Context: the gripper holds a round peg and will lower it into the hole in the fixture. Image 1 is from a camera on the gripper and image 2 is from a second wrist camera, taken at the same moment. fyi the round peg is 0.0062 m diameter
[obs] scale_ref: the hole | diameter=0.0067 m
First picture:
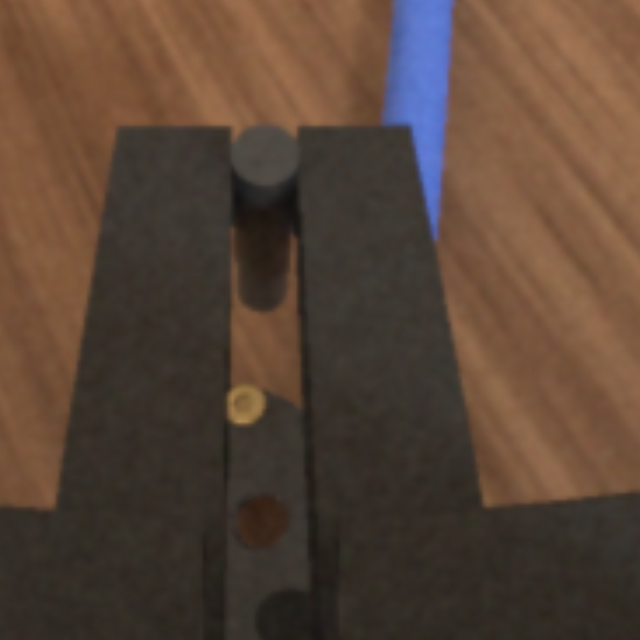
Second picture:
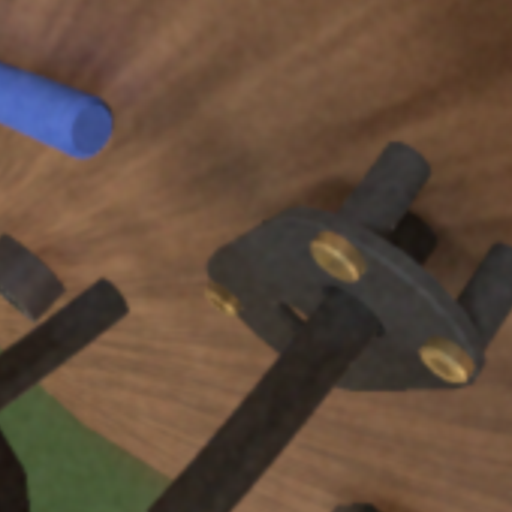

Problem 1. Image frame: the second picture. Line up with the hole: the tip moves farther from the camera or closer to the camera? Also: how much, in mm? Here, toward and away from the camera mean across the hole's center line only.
19.4 mm closer
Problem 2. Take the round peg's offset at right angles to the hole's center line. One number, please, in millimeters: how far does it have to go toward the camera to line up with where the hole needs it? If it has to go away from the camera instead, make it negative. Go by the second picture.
+19.4 mm
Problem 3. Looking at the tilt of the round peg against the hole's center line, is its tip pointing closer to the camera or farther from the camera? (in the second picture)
farther
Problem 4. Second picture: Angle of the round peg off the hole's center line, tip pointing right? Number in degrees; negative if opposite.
9
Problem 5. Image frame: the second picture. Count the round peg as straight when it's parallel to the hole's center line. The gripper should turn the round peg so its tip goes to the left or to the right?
So the tip goes to the left.
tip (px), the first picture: (262, 288)
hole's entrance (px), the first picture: (260, 520)
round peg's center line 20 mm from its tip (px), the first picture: (263, 228)
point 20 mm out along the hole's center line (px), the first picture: (215, 496)
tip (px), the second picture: (114, 296)
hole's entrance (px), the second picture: (298, 322)
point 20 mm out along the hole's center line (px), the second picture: (185, 458)
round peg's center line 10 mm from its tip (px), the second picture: (56, 340)
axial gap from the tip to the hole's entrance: 8.3 mm
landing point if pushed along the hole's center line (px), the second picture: (154, 250)
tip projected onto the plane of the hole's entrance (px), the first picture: (277, 309)
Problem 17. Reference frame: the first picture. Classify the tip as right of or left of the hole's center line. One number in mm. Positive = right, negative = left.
2.2
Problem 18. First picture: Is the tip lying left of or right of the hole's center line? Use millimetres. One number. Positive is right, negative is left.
2.2
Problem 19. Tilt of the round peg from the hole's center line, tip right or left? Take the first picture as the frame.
left
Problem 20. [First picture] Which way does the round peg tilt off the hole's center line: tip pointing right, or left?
left
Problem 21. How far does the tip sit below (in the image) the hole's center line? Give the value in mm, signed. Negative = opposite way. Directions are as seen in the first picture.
-27.6
